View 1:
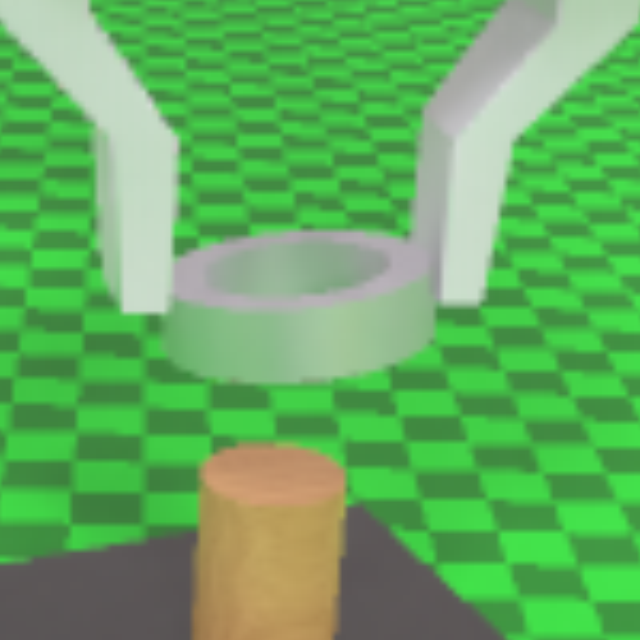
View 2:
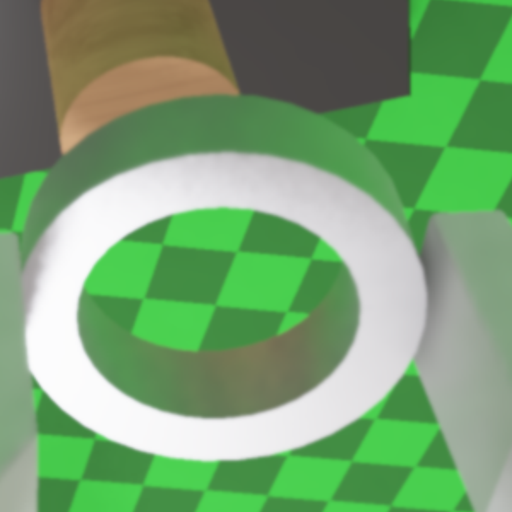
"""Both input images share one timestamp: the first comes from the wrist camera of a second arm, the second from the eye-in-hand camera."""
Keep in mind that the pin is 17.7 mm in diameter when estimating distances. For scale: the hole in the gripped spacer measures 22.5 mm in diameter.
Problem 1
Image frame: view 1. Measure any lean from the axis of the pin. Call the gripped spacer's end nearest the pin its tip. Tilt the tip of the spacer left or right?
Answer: Left
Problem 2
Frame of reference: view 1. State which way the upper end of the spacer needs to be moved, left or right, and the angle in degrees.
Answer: Right, 8 degrees
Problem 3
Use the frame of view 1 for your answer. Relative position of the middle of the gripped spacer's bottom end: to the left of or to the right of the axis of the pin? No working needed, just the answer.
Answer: Right
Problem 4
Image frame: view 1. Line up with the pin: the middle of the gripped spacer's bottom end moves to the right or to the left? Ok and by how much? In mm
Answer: Left, 2 mm
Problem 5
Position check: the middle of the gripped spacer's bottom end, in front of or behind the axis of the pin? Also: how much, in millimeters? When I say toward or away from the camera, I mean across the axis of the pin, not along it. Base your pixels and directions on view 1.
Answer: Behind, 1 mm
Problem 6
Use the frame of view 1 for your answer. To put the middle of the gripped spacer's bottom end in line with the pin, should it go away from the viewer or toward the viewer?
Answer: Toward
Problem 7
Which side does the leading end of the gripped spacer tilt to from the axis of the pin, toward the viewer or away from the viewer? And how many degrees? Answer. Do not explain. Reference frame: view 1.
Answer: Toward, 3 degrees
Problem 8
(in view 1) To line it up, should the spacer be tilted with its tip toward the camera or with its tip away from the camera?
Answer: Tilt it 3° with its tip away from the camera.
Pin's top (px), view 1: [274, 474]
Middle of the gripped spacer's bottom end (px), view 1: [301, 339]
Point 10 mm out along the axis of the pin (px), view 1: [279, 399]
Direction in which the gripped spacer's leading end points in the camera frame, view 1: [0.04, 0.95, 0.32]
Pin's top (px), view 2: [152, 133]
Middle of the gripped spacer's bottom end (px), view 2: [207, 253]
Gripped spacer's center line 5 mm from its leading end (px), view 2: [211, 289]
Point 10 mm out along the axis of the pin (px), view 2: [168, 199]
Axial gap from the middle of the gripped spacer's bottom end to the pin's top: 18 mm
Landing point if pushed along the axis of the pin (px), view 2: [175, 130]
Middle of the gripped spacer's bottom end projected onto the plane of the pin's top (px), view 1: [291, 472]
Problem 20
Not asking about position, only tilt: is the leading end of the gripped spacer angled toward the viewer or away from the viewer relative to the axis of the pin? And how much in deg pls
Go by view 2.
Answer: Away, 7 degrees
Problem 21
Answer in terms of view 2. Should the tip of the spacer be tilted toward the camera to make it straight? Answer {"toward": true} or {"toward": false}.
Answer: {"toward": true}
